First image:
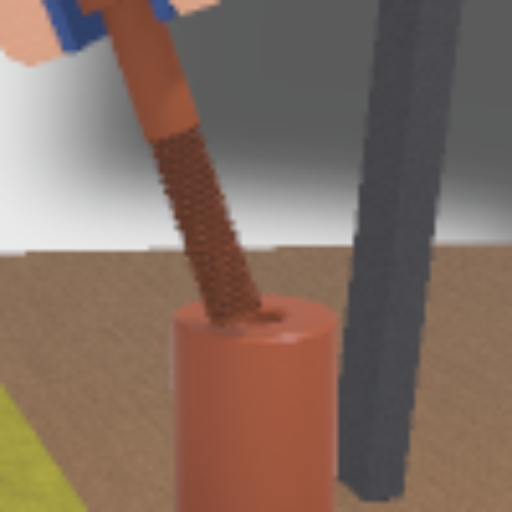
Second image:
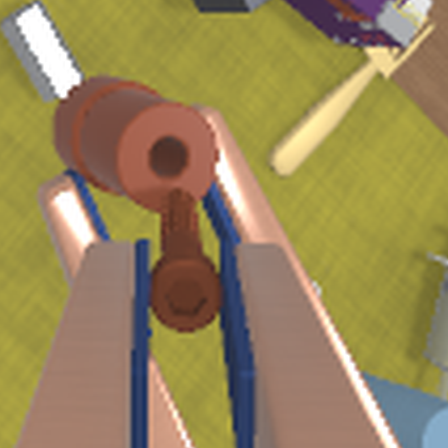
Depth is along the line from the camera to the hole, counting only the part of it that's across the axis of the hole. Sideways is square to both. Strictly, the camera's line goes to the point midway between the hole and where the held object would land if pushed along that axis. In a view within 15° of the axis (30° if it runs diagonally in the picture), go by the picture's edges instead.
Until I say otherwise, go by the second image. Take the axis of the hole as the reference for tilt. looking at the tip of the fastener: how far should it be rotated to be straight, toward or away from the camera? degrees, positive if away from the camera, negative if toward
-13°
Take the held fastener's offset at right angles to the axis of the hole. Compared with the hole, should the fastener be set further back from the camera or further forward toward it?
Further forward
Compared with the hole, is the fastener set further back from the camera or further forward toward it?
Further back
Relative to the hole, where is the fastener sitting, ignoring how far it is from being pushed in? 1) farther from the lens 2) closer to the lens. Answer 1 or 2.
1
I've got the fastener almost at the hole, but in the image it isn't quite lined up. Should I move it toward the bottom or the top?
top
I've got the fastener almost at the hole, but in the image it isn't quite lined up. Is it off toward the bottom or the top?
bottom
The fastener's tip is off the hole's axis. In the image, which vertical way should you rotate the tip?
Down
